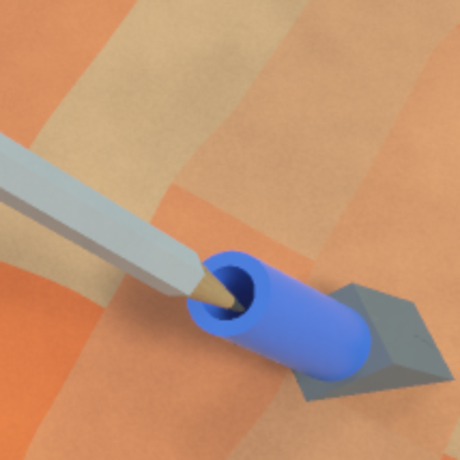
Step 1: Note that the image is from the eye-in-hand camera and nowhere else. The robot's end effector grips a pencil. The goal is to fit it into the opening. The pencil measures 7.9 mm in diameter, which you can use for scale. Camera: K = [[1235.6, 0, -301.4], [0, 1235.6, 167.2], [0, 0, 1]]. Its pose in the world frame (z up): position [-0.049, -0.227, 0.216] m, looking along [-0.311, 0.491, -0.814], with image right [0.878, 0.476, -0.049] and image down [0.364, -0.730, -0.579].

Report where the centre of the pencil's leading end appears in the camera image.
(241, 309)

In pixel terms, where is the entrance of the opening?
(227, 293)

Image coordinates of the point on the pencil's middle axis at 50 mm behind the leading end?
(50, 197)

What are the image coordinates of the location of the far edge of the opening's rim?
(204, 281)

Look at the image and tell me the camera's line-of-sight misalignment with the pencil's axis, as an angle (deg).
34°

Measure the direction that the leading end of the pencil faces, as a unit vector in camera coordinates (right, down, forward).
[0.76, 0.37, 0.53]

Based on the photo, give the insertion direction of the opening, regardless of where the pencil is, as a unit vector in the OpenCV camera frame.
[0.75, 0.30, 0.59]

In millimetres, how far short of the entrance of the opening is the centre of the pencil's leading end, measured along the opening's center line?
6.7 mm

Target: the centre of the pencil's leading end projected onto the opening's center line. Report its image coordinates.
(207, 283)

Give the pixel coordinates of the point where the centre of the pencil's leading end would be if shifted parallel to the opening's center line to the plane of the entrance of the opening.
(262, 319)

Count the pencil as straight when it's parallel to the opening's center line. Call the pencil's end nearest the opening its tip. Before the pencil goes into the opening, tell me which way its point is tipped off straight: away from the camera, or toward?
Toward

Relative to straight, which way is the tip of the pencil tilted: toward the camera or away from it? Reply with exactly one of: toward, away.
toward

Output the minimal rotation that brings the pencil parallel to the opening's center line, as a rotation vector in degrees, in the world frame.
[3, 2, 4]

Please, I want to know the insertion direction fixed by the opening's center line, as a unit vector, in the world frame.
[0.59, 0.43, -0.69]

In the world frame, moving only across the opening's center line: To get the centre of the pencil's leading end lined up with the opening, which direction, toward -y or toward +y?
+y

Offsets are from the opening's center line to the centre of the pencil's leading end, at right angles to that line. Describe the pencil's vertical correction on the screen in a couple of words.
Move it up

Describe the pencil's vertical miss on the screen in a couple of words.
Too far down

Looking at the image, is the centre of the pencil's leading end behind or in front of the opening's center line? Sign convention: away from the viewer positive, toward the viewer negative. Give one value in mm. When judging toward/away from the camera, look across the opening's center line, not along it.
-7.4

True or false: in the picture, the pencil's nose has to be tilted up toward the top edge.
True

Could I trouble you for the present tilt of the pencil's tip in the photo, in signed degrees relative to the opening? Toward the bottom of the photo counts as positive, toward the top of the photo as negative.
+3°

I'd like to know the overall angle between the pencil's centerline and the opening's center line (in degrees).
5°
